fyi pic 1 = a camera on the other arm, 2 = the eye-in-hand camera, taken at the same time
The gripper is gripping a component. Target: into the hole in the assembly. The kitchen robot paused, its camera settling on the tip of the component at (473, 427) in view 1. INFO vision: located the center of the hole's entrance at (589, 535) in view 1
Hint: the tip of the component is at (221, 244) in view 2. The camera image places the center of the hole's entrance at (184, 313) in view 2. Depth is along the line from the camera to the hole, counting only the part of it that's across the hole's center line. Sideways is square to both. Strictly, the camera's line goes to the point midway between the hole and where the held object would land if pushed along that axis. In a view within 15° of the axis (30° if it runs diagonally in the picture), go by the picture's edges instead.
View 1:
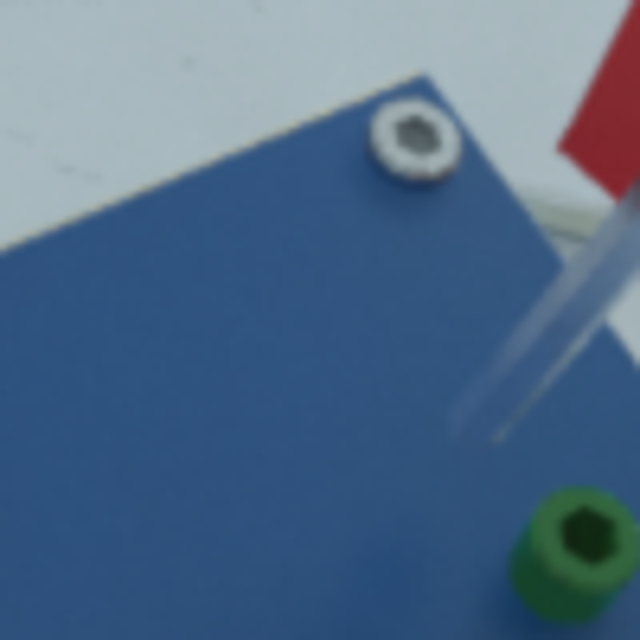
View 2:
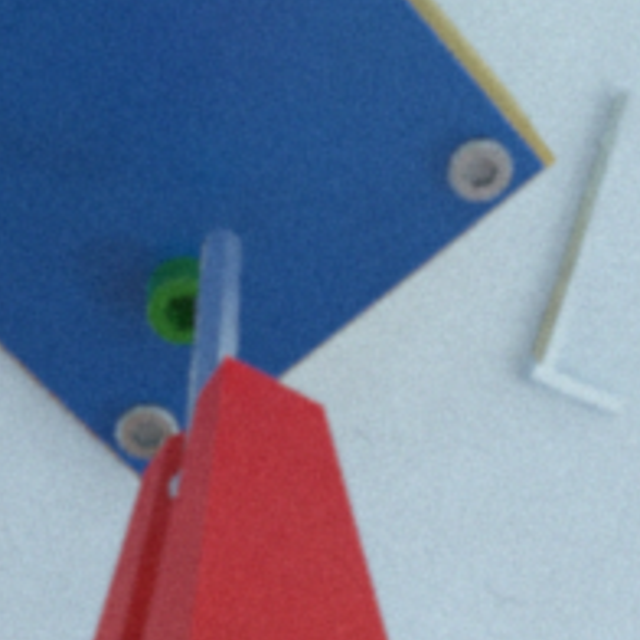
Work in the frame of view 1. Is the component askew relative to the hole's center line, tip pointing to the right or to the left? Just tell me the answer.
Left
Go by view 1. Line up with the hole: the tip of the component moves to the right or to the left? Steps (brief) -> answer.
Tip at (473, 427), hole at (589, 535)
Gap along the axis ≈ 3.9 mm
Pushed straight in, it lands at (456, 456)
Its miss has a component of 154.6 px to the left
Scale that way ≈ 15.15 px/mm
Offset = 154.6 / 15.15 = 10.2 mm
Answer: Right
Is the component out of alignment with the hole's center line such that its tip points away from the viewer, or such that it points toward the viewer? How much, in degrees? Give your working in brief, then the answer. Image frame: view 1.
Tip at (473, 427)
20 mm back along its center line: (587, 291)
If it were straight, that would be at (567, 267)
The difference has a component of 8.4 px toward the viewer
At about 13.57 px/mm, that's 8.4 / 13.57 = 0.6 mm
Its tail end leans asin(0.6 / 20) = 2° that way, so its tip points away from the viewer
Answer: Away, 2°
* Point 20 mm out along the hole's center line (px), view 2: (186, 409)
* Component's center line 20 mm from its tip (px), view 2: (214, 350)
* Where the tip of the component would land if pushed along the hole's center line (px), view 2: (220, 228)
